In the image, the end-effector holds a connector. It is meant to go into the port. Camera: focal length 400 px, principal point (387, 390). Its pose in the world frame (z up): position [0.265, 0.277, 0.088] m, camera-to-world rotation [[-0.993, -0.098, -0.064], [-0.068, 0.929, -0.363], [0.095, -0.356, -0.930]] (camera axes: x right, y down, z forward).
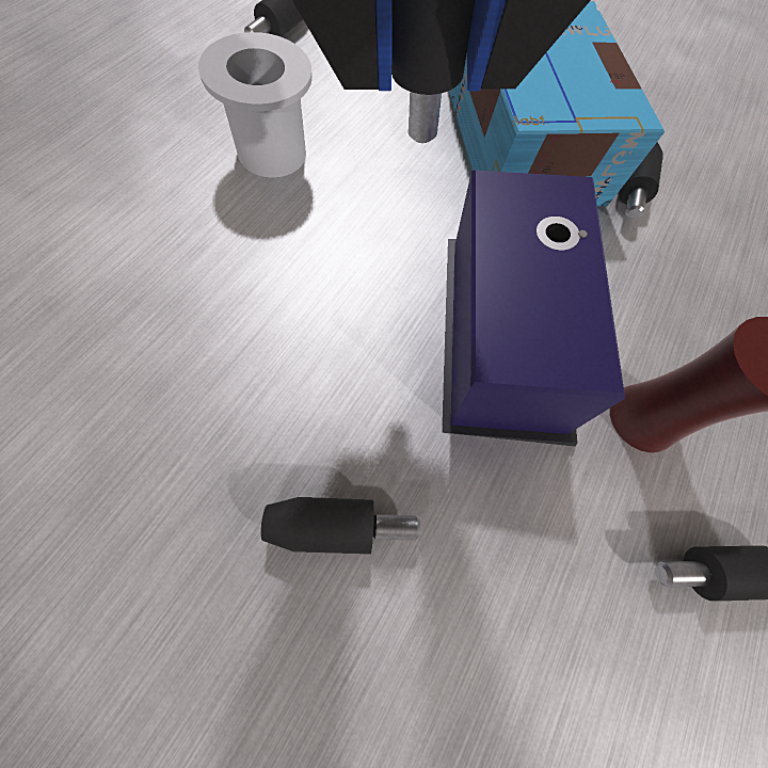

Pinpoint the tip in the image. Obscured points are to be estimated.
(422, 136)
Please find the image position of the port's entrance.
(558, 233)
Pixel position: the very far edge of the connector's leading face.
(425, 129)
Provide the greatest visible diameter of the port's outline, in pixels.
26
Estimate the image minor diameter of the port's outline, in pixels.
19
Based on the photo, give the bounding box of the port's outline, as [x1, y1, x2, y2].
[545, 223, 570, 242]
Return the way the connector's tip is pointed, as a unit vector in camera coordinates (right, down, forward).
[0.01, 0.38, 0.92]
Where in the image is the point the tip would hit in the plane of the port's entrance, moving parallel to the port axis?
(414, 227)
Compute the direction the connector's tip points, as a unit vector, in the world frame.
[-0.10, 0.02, -0.99]
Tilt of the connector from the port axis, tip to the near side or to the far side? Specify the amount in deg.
1° to the near side
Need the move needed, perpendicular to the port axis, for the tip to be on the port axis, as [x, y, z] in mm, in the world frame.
[-34.6, -0.6, 3.3]
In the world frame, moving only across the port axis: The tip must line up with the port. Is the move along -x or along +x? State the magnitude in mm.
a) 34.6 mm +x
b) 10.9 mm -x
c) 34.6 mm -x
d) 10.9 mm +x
c
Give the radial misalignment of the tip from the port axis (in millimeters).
34.8
